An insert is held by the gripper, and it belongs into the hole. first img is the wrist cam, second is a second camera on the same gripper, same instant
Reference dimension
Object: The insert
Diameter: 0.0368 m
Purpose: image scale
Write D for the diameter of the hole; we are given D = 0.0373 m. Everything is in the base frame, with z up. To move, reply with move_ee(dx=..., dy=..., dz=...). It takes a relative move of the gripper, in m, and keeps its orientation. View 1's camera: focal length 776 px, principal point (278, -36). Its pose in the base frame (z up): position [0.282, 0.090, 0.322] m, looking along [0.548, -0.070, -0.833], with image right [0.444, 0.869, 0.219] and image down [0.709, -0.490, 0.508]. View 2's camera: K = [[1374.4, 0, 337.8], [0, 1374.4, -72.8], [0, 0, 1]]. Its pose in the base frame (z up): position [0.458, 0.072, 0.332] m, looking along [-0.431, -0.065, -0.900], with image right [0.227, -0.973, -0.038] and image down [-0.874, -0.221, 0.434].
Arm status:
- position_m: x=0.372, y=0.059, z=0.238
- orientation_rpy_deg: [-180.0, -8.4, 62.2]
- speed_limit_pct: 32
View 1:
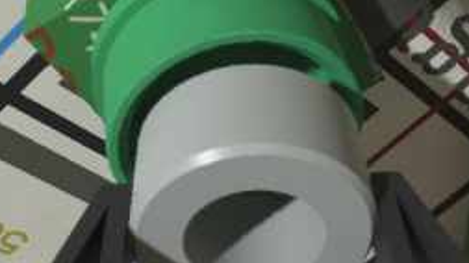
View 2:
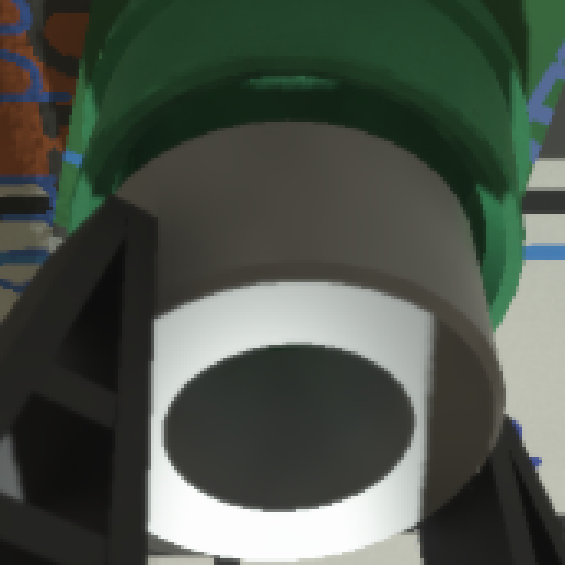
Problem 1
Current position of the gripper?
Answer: x=0.372, y=0.059, z=0.238
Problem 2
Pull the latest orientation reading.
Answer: [-180.0, -8.4, 62.2]
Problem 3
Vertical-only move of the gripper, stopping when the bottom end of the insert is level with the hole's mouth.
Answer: move_ee(dx=0.000, dy=0.000, dz=-0.004)
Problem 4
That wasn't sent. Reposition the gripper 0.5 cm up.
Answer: move_ee(dx=0.000, dy=0.000, dz=0.005)
